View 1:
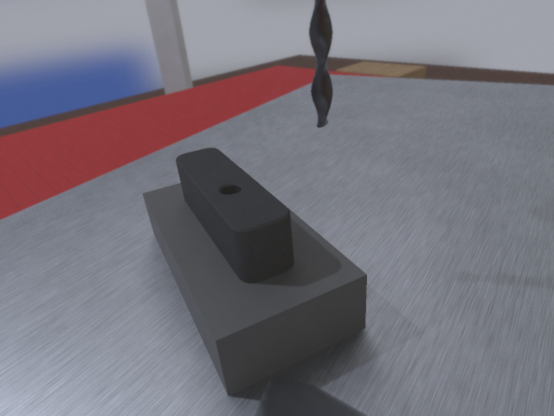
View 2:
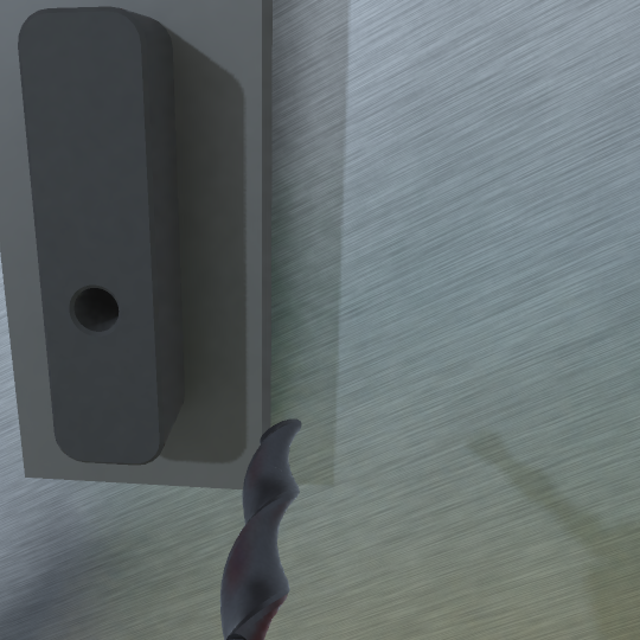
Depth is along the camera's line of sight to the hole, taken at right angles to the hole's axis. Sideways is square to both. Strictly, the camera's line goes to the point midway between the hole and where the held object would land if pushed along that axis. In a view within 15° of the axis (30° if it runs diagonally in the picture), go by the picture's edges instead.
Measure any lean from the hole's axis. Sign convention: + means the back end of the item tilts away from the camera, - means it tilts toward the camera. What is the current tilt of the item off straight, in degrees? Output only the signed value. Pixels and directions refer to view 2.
+3

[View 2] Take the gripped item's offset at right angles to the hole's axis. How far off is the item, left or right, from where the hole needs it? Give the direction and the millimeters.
37.5 mm right
